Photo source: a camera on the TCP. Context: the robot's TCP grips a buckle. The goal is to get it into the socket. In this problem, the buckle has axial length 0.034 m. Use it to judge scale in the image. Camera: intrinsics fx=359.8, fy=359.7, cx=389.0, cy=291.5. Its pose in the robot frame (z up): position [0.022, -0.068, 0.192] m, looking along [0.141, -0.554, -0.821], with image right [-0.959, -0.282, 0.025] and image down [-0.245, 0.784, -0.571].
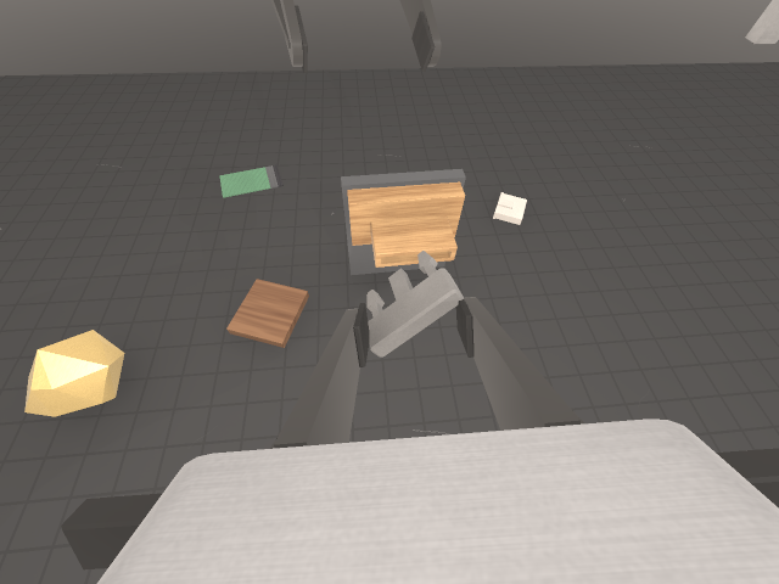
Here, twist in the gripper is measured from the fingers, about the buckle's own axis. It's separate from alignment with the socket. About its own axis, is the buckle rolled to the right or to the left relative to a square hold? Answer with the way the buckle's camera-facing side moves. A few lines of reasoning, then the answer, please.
Across its leading end, its midline runs from [369, 296] to [426, 253]
Square in the fingers, that would run from [361, 282] to [432, 268]
So it's rolled about 31° to the left
So: Left

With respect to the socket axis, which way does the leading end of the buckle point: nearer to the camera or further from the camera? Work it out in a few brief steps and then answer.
If it were straight, the buckle would be seen about 53° from end-on
It's seen about 36° from end-on
Its back end leans 53 - 36 = 17° nearer to the camera, so its leading end points further from the camera
So: Further

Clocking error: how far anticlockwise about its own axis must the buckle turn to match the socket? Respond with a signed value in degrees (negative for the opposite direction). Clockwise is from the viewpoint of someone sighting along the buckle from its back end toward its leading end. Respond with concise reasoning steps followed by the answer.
Across its leading end, its midline runs from [369, 296] to [426, 253]
Matched to the socket, that would run from [361, 280] to [432, 270]
So it's rolled about 36° anticlockwise
So: -36

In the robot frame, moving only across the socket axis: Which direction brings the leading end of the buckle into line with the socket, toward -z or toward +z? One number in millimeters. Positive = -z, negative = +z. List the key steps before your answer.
Move to the right ≈ 10.3 mm, along [-0.89, -0.40, 0.19]
Move further from the camera ≈ 16.3 mm, along [-0.18, -0.08, -0.98]
z: 10.3 × 0.19 + 16.3 × -0.98 = -14.0 mm
So: 14.0

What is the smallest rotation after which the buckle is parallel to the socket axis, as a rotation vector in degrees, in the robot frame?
[-17, -8, -3]

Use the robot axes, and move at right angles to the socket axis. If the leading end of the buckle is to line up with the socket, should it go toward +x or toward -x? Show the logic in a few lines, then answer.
Move to the right ≈ 10.3 mm, along [-0.89, -0.40, 0.19]
Move further from the camera ≈ 16.3 mm, along [-0.18, -0.08, -0.98]
x: 10.3 × -0.89 + 16.3 × -0.18 = -12.1 mm
So: -x

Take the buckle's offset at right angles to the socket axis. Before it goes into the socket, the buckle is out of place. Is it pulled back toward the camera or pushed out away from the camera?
Pulled back

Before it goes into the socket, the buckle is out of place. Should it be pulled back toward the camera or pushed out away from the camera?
Pushed out

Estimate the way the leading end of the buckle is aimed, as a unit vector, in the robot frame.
[0.44, -0.84, -0.32]

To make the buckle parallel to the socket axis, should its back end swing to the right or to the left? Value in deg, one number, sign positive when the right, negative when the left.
-7

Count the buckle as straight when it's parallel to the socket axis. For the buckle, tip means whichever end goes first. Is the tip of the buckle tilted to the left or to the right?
The tip is tilted to the left.

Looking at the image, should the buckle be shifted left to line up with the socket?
No
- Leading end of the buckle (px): [397, 275]
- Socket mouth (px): [416, 257]
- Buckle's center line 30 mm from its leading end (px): [414, 319]
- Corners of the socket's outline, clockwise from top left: [380, 257], [451, 251], [450, 258], [380, 264]

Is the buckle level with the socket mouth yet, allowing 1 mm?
No
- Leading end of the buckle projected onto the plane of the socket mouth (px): [391, 240]
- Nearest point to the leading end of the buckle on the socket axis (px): [423, 290]
